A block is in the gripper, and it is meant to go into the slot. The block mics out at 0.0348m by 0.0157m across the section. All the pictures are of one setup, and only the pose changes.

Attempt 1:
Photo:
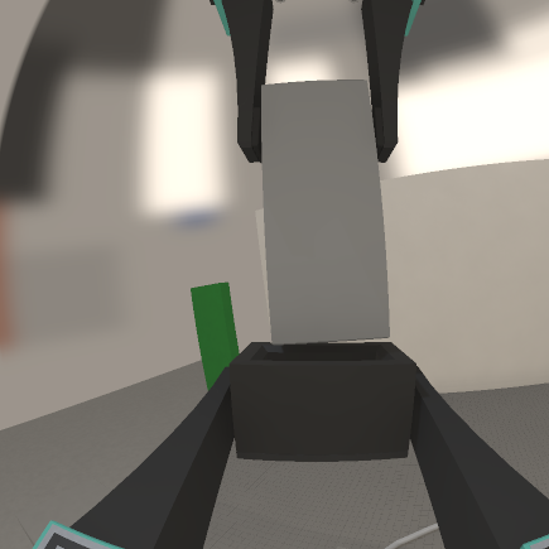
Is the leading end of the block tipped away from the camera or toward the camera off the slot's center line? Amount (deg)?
0°
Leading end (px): [330, 337]
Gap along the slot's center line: 3 mm

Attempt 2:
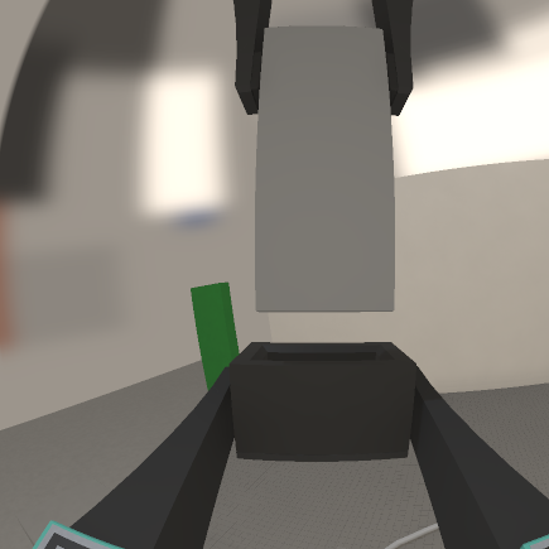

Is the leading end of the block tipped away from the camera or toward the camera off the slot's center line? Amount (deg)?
3° away
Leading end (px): [324, 307]
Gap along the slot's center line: 14 mm

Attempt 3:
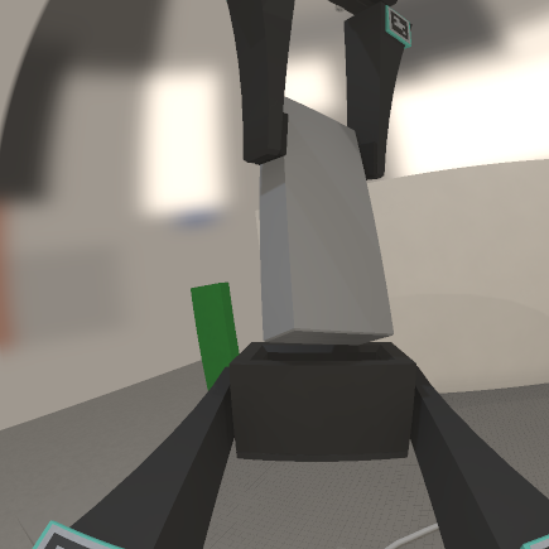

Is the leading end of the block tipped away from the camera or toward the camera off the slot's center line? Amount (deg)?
21° toward
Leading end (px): [332, 339]
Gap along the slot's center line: 5 mm
